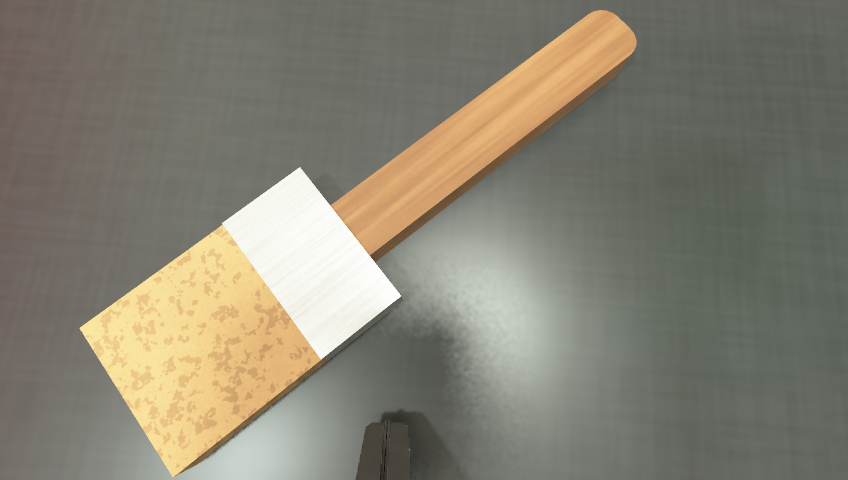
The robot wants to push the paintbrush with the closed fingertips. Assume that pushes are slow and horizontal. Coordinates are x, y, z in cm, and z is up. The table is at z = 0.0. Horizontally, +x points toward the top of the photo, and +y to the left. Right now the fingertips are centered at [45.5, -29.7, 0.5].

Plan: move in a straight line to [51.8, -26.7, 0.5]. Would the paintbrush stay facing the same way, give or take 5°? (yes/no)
no
